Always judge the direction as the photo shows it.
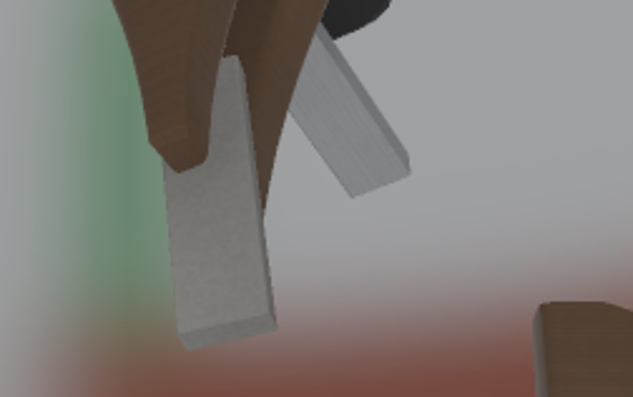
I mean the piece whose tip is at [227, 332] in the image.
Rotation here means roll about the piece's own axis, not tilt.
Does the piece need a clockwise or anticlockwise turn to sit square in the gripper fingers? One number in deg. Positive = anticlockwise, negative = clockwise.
13.6
